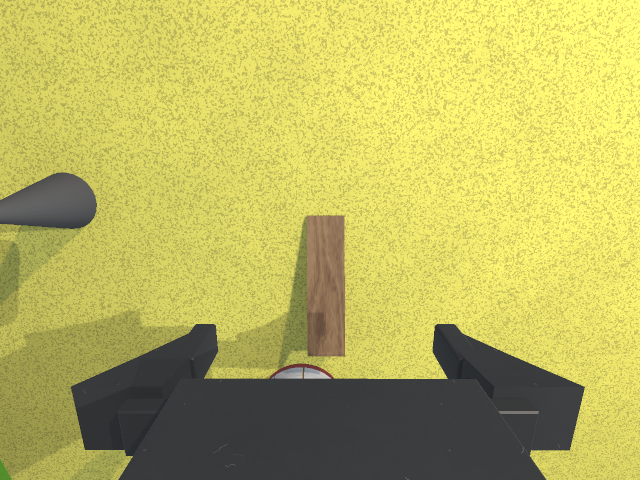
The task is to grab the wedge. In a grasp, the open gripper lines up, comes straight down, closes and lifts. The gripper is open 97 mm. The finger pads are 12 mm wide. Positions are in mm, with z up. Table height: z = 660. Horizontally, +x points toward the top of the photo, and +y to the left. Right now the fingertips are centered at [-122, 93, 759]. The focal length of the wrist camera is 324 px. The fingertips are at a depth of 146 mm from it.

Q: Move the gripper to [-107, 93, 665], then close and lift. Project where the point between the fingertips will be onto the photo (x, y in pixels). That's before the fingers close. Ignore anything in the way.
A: [323, 248]

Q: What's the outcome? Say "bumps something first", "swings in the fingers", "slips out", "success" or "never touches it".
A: success
